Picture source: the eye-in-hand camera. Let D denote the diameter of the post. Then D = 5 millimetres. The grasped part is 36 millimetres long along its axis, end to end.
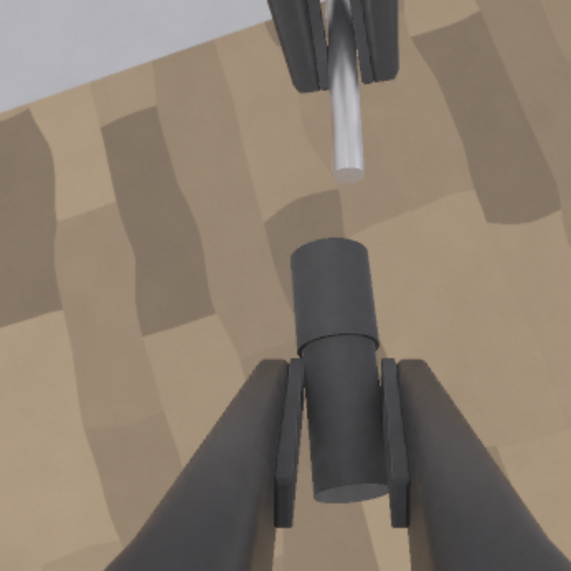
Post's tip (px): (348, 175)
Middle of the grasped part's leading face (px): (329, 255)
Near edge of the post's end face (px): (348, 167)
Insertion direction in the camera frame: [-0.05, -0.84, 0.54]
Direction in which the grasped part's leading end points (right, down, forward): [-0.11, -0.84, 0.53]
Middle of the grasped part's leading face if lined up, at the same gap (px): (352, 245)
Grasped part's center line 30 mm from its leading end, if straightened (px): (336, 452)
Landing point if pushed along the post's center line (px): (326, 185)
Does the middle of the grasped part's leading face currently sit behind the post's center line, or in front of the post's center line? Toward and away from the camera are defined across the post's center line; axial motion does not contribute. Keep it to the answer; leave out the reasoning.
Behind
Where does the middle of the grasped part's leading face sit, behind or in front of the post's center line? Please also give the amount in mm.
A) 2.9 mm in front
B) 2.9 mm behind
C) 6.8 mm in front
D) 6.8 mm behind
B
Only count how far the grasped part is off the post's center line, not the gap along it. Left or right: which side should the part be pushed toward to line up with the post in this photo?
right
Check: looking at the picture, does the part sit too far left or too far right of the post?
Too far left
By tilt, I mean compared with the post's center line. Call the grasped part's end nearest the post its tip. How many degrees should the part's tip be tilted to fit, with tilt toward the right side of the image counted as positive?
3°
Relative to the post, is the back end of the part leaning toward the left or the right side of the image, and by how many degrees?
Toward the right side, 3 degrees
